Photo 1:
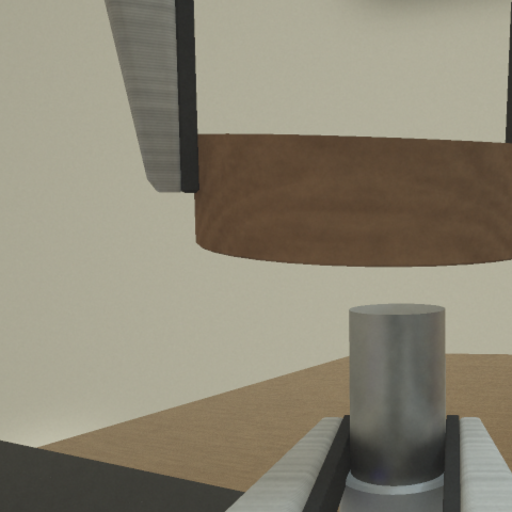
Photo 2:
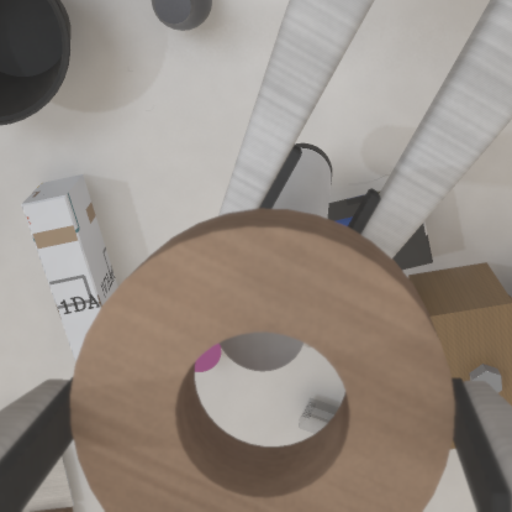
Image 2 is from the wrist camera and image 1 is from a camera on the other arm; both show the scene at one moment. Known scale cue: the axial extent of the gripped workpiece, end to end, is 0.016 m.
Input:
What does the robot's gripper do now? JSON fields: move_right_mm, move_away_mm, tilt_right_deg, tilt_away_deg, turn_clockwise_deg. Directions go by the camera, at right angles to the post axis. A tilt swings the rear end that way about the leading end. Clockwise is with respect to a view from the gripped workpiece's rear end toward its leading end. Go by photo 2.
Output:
{"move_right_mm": -3.3, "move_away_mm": -2.0, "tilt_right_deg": 0, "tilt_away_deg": 6, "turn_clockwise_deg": 0}
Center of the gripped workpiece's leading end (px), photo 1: (374, 241)
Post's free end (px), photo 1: (397, 308)
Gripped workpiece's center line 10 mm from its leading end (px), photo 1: (375, 177)
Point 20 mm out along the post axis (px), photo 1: (396, 182)
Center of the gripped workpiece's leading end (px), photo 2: (271, 374)
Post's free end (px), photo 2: (261, 330)
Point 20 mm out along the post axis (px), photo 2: (246, 387)
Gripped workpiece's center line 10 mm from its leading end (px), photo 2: (265, 400)
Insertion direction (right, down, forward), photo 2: [0.02, -0.25, 0.97]
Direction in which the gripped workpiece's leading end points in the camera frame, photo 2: [0.00, -0.15, 0.99]
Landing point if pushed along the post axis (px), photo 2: (277, 345)
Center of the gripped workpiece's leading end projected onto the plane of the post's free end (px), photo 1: (375, 308)
